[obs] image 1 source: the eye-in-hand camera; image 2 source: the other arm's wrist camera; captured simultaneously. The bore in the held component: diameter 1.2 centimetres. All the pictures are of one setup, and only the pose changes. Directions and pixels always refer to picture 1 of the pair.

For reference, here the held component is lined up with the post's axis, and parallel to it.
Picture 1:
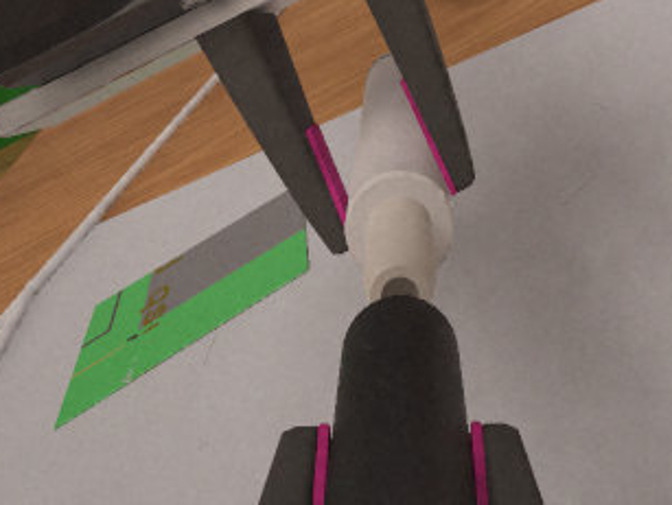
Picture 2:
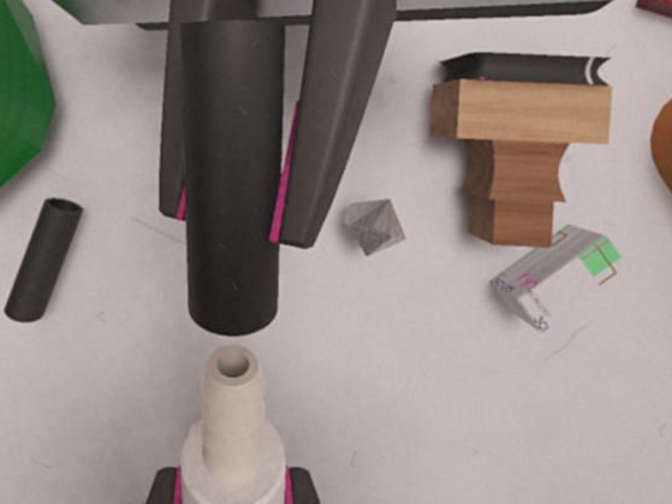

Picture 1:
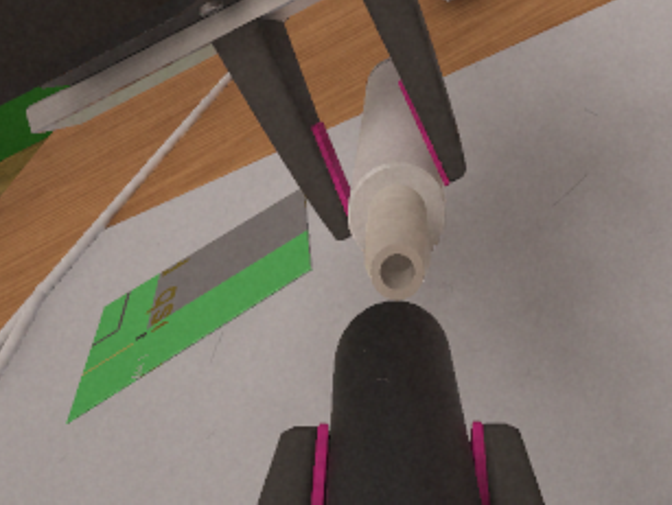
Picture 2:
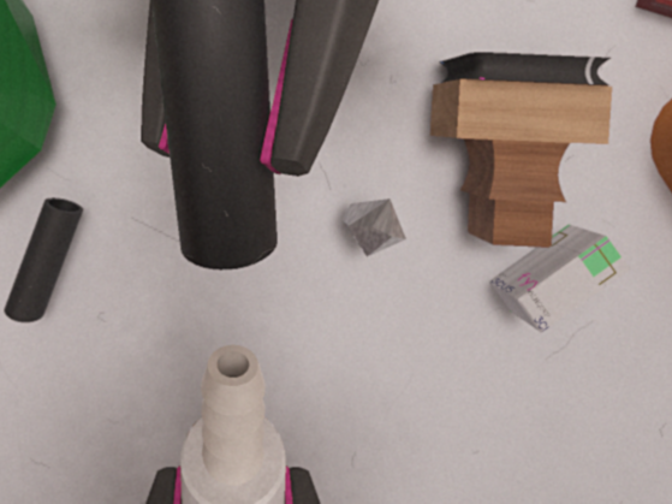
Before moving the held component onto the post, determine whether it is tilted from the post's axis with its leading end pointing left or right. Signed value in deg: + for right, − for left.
-3

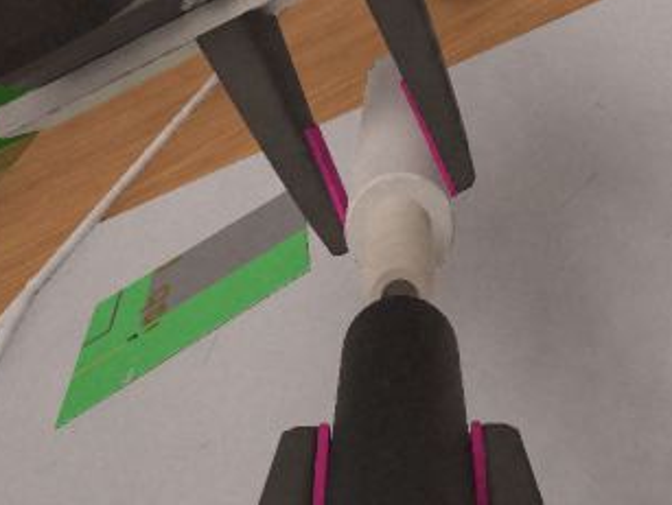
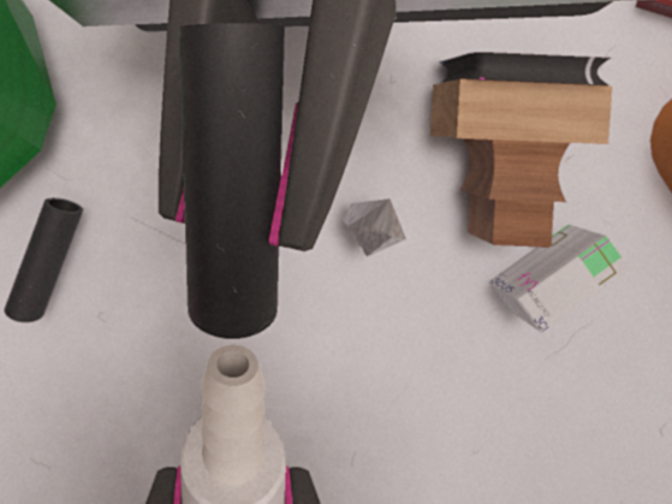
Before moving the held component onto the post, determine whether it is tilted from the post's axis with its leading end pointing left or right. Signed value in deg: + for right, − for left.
0

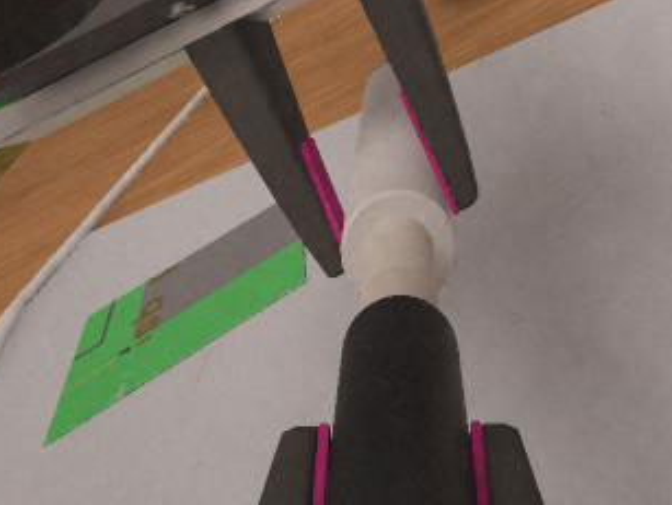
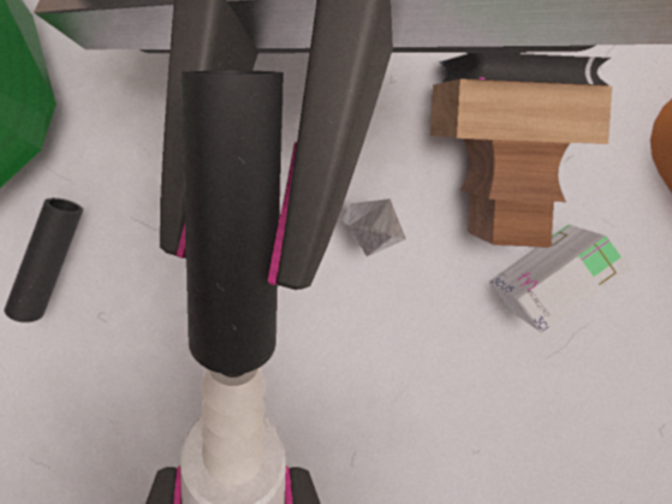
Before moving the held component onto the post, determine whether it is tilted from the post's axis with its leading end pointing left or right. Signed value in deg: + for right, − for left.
0
